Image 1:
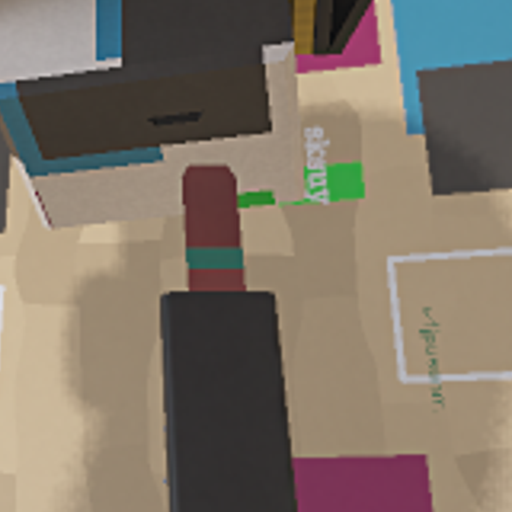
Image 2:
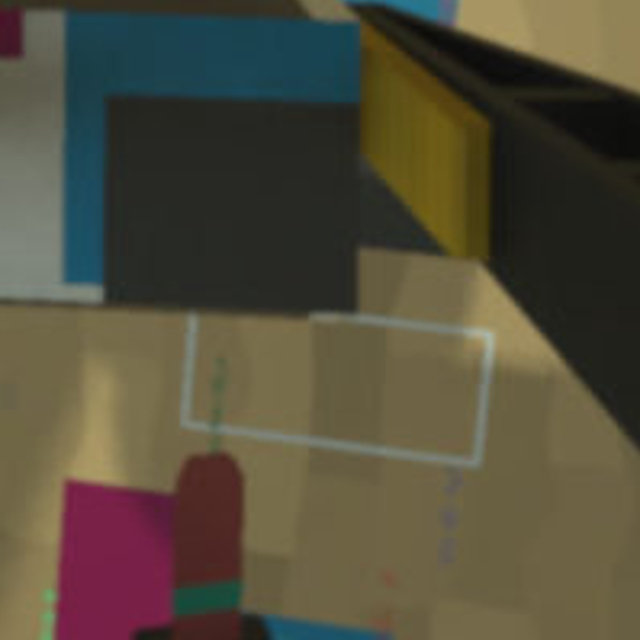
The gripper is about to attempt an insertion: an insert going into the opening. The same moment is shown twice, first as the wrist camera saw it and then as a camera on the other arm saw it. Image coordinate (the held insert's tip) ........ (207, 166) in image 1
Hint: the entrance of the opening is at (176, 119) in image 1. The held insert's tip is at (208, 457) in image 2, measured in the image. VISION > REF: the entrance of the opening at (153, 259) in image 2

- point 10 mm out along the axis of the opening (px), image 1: (180, 197)
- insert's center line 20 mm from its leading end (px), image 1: (221, 365)
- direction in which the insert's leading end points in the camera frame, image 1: [0.00, -0.86, 0.50]
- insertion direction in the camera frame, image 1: [0.02, -0.82, 0.57]
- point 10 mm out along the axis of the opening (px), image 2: (152, 393)
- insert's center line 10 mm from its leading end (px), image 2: (204, 591)
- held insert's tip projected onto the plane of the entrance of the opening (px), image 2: (209, 303)
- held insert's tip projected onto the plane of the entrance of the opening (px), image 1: (201, 81)
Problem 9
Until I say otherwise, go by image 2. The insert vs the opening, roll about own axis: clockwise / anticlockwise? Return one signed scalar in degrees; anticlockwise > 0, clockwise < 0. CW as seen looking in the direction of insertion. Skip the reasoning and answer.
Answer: -12
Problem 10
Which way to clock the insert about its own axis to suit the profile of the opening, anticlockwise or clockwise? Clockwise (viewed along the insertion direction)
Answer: anticlockwise
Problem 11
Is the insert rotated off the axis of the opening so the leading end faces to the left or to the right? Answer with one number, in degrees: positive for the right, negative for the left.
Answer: 1
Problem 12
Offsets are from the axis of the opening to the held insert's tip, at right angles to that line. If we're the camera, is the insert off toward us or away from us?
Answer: toward us
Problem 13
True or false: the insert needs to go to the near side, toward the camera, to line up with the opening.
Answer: False
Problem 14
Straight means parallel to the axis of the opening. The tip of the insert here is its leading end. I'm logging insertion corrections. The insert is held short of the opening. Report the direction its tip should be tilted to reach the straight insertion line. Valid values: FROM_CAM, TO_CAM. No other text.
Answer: FROM_CAM
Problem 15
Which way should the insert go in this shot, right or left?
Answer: It should go left.
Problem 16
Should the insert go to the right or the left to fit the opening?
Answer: It should go to the left.
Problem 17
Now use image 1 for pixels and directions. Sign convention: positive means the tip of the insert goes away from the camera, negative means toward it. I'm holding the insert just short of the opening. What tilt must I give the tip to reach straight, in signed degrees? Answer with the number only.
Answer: 4
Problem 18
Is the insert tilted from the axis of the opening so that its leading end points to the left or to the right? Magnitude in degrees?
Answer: 0°
